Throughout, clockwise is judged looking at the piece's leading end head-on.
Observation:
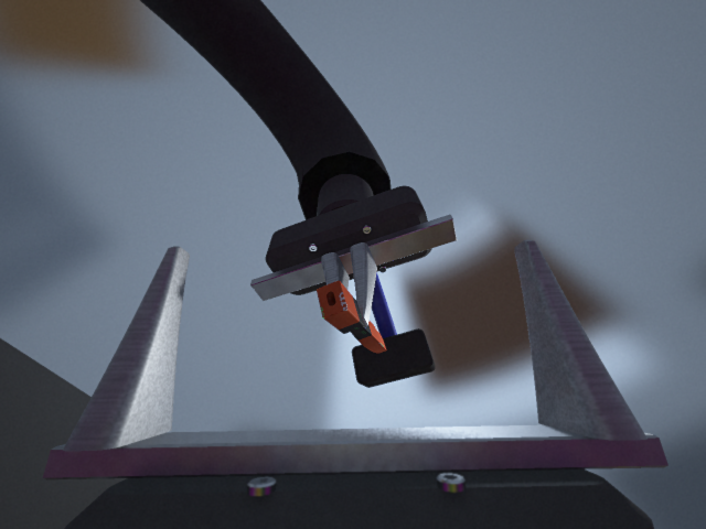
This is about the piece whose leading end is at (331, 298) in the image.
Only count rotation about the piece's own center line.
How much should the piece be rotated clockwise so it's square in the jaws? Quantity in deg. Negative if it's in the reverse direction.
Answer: +6
